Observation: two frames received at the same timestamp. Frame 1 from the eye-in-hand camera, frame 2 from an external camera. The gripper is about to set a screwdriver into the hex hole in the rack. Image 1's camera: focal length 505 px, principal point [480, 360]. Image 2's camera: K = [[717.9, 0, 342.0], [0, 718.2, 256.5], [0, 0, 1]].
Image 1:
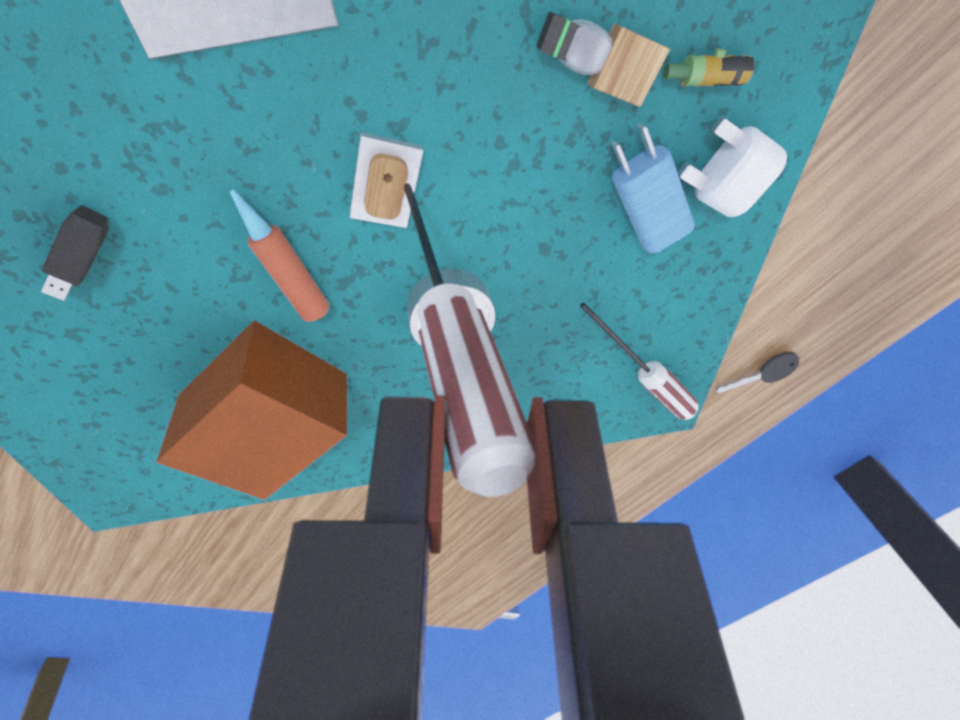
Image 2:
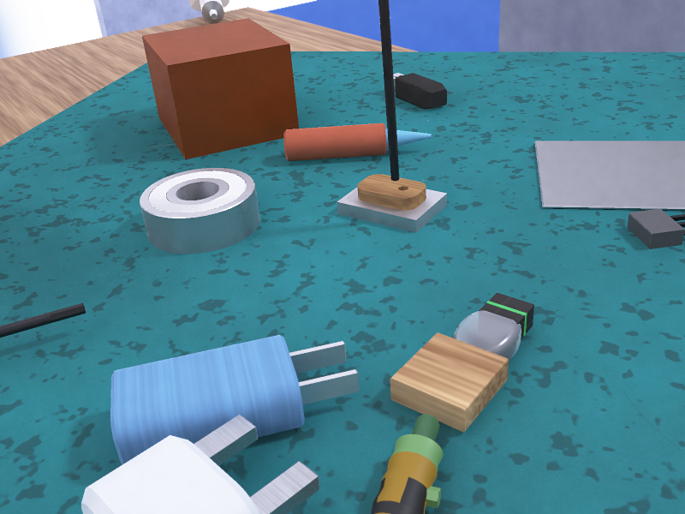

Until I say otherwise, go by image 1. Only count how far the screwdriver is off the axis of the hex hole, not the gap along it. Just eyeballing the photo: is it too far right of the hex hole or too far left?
It's too far right.

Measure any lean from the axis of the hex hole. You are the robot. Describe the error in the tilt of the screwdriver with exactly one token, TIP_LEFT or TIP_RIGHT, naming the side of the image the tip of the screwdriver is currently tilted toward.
TIP_LEFT

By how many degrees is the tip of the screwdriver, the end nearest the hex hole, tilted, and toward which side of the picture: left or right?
3° to the left

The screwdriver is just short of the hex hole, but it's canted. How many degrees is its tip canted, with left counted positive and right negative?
+3°

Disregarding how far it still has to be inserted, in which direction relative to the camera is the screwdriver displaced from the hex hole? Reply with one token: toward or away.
away

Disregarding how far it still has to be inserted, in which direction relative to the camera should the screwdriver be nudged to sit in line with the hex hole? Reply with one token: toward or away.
toward
